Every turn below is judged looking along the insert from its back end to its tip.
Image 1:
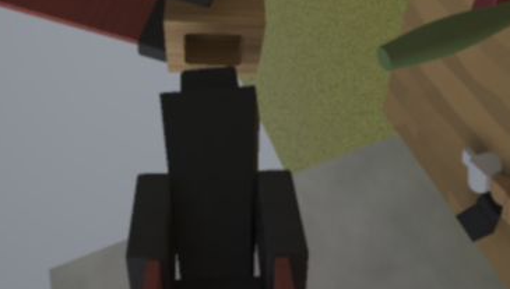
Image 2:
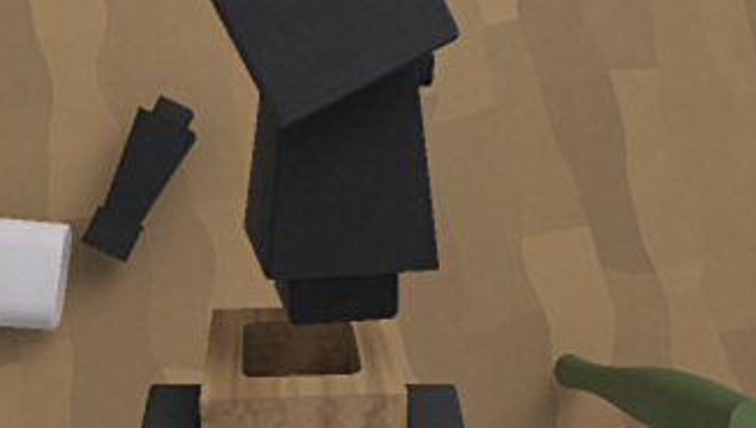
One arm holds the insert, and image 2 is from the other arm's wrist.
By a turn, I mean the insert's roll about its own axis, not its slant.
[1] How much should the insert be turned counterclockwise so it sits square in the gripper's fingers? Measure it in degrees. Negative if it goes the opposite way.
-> -6
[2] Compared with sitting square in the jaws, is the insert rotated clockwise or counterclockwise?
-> counterclockwise
